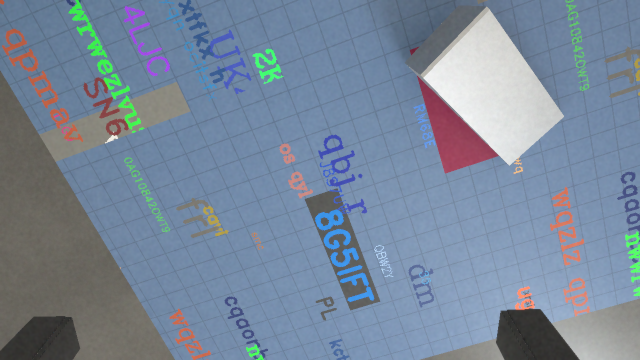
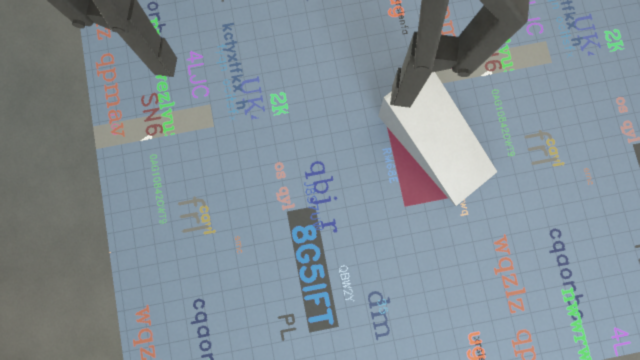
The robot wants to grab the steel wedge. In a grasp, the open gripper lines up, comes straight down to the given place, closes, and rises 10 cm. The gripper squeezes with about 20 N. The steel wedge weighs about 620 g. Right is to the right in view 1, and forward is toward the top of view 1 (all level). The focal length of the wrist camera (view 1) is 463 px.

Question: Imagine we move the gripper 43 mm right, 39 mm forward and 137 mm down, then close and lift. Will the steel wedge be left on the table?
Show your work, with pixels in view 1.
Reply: Open fingertips: [290, 77] and [498, 73]
Their height above the table: 29 mm
Way in: a finger hits the steel wedge at [501, 64].
Answer: Yes

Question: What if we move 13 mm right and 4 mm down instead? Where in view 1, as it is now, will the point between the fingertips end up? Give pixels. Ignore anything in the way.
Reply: [340, 319]

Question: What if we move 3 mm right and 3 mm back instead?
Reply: [299, 338]

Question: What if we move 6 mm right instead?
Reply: [310, 329]

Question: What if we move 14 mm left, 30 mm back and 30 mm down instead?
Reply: [253, 342]
